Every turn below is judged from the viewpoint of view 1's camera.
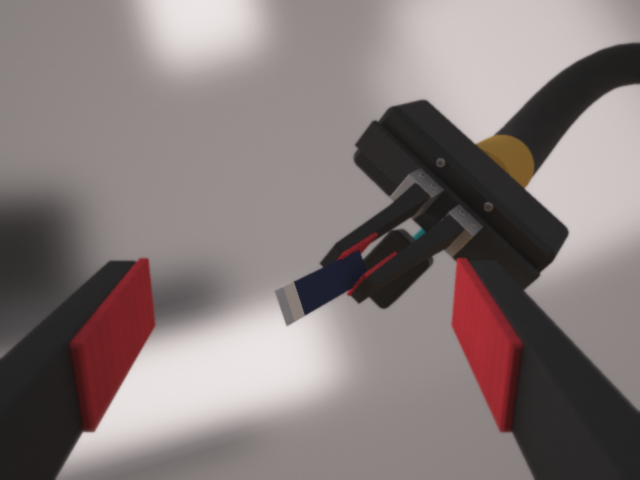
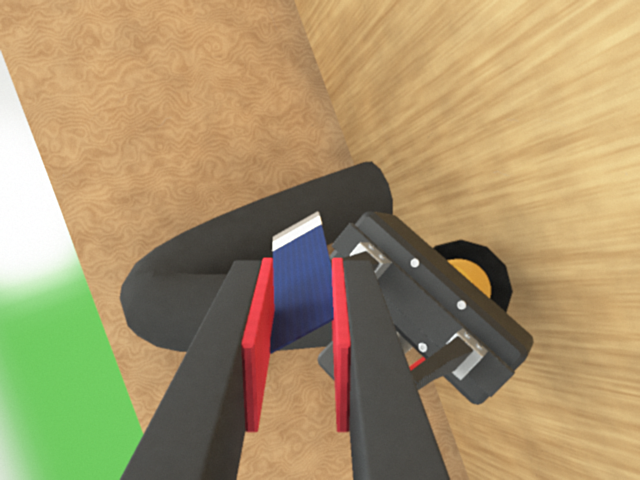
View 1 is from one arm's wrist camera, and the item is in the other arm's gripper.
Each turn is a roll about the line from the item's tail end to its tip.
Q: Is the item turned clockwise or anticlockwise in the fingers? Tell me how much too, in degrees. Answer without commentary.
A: 30° clockwise

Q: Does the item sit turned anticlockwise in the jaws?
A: no
